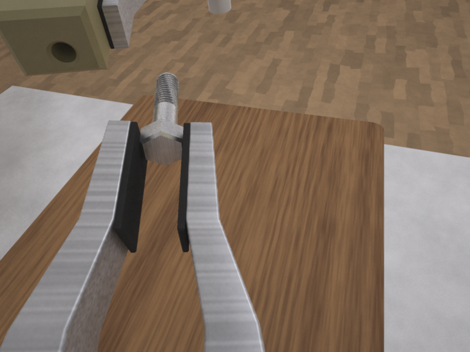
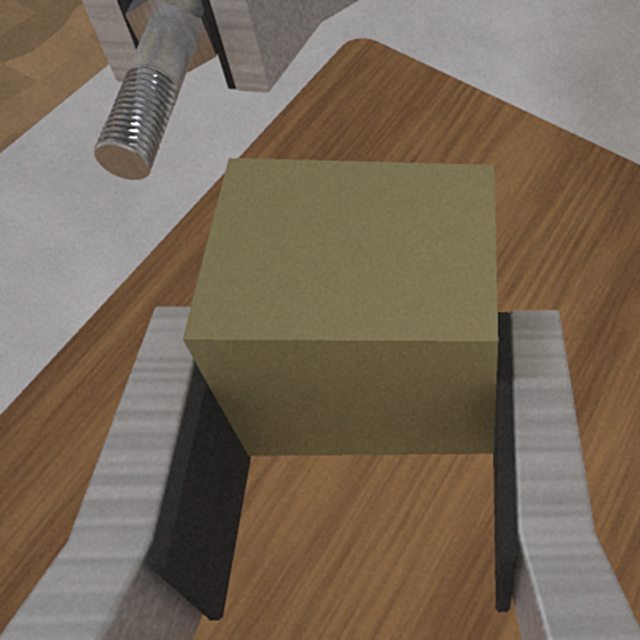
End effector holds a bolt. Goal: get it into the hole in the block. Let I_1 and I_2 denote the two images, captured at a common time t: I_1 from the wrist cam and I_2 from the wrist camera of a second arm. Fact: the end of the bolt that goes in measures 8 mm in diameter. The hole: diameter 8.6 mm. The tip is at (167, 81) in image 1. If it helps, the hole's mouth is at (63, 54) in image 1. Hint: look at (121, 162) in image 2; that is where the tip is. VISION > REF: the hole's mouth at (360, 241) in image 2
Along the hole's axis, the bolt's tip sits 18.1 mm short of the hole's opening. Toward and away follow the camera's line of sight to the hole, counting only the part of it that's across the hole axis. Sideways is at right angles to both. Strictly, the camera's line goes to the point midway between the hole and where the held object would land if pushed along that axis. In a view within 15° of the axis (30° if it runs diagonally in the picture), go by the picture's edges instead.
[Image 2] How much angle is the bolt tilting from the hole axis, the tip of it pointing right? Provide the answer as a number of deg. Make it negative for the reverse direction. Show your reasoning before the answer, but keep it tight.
Tip at (121, 162)
30 mm back along its center line: (173, 34)
If it were straight, that would be at (164, 44)
The difference has a component of 7.6 px right
At about 6.78 px/mm, that's 7.6 / 6.78 = 1.1 mm
Its back end leans asin(1.1 / 30) = 2° that way, so its tip points left
So: -2

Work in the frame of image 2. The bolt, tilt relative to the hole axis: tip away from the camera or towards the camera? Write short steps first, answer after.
Tip at (121, 162)
30 mm back along its center line: (173, 34)
If it were straight, that would be at (164, 44)
The difference has a component of 13.7 px towards the camera
At about 4.9 px/mm, that's 13.7 / 4.9 = 2.8 mm
Its back end leans asin(2.8 / 30) = 5° that way, so its tip points away from the camera
So: Away

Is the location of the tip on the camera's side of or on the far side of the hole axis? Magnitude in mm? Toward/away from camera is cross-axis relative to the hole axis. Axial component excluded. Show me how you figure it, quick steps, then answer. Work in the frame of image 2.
Image 2: tip at (121, 162), hole at (360, 241)
Image 1: tip at (167, 81), hole at (63, 54)
Let g be the gap along the axis, d the offset away from image 2's camera, and s the offset to the right in image 2
s ≈ -33.3 mm
In image 2 it looks 6.3 mm out along the axis: 0.73 g - 0.66 d - 0.14 s = 6.3
In image 1 it looks -3.6 mm out along the axis: 0.58 g + 0.46 d + 0.67 s = -3.6
Solving: g = 18.2 mm, d = 17.7 mm
So: 17.7 mm to the far side

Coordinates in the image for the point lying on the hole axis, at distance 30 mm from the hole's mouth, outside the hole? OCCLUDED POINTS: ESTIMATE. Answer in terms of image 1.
(49, 108)

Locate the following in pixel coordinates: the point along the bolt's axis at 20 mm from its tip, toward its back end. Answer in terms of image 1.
(165, 117)

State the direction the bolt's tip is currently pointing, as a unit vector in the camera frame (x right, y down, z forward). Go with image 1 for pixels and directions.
[-0.10, -0.75, 0.65]

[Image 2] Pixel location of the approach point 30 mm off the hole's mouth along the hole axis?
(375, 104)

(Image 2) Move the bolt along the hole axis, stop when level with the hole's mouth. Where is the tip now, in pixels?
(89, 251)

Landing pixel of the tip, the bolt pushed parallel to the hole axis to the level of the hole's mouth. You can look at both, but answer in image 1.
(165, 53)
